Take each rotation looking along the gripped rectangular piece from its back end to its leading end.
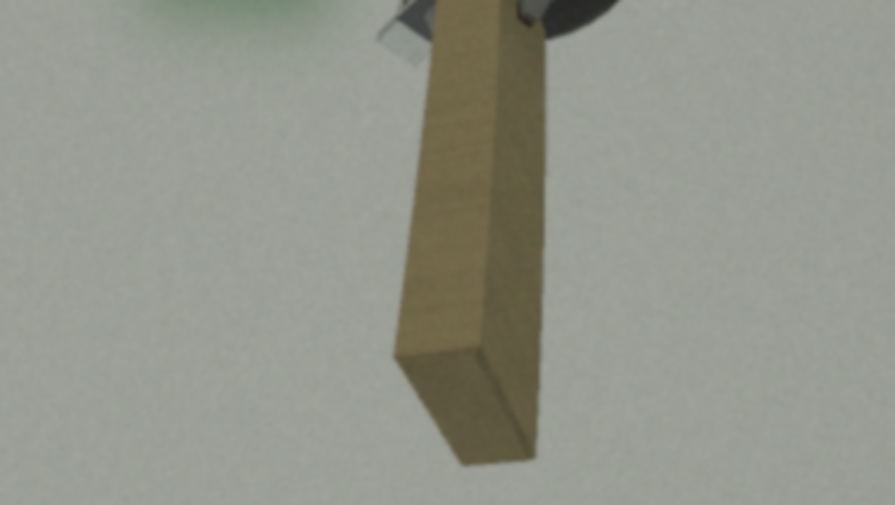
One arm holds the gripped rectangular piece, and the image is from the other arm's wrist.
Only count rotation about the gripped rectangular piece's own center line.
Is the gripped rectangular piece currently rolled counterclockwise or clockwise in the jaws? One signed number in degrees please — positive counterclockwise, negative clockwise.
+32
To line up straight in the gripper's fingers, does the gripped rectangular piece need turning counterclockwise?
No
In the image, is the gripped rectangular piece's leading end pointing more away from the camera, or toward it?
Toward
